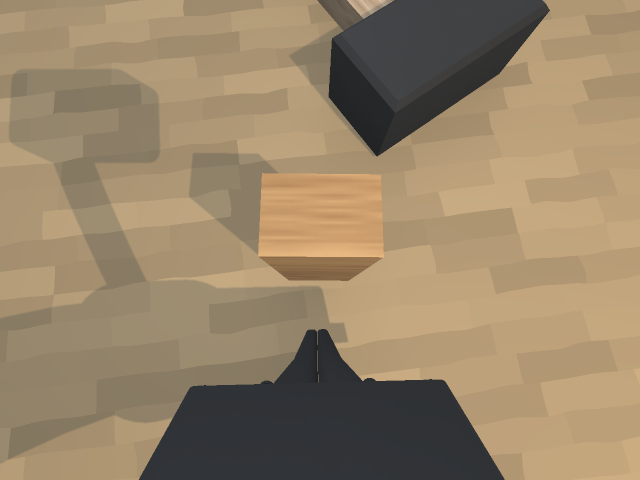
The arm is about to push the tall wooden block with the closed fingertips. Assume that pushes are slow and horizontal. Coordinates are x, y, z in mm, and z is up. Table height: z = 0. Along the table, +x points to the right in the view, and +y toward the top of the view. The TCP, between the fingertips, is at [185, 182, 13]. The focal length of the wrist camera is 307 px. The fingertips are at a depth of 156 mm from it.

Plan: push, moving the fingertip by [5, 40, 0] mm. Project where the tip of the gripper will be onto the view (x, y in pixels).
[327, 262]

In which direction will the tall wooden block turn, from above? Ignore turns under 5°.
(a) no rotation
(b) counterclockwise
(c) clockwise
b
